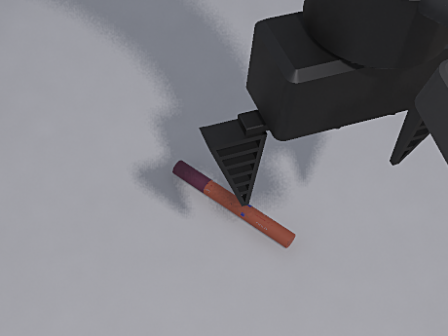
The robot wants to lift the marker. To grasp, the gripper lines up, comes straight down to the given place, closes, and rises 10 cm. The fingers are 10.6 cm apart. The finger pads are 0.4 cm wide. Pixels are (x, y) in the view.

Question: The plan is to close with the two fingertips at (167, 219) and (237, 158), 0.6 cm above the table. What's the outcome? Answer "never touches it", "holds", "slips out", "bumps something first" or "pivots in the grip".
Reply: holds
